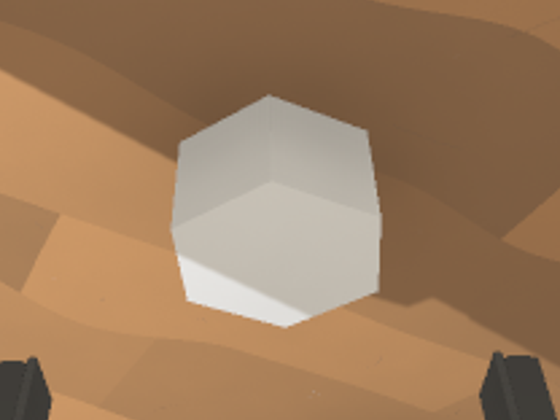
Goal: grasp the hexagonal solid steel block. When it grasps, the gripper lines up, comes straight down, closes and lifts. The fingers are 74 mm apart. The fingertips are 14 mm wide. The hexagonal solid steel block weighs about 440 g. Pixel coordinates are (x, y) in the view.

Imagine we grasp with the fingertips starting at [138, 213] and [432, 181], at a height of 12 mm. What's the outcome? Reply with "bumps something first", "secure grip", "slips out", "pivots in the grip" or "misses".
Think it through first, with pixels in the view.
Way in: clear.
The fingers overlap it by 17 mm from their tips.
Width at the pads: 48 mm
Once gripped, the pads press on it about 5° from head-on.
Weight: about 440 g
Center of mass: [277, 215], 4 mm horizontally from the middle of where it's gripped
The pads can hold that.
Answer: secure grip
